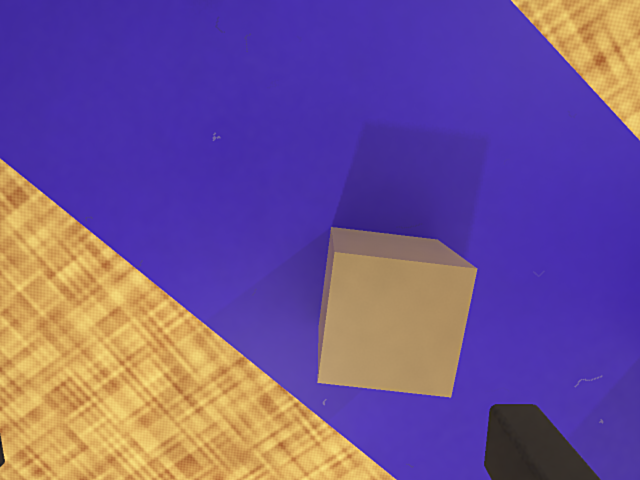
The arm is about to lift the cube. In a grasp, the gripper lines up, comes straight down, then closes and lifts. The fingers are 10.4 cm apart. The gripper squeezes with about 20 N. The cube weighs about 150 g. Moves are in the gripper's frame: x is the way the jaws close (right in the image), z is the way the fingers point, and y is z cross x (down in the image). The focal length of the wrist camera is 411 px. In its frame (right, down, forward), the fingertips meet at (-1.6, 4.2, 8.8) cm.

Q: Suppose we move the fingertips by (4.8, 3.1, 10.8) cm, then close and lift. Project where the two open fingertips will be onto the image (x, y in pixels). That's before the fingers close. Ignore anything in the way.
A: (277, 342) and (491, 344)

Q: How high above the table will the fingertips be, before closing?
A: 2.3 cm

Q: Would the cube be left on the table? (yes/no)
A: no
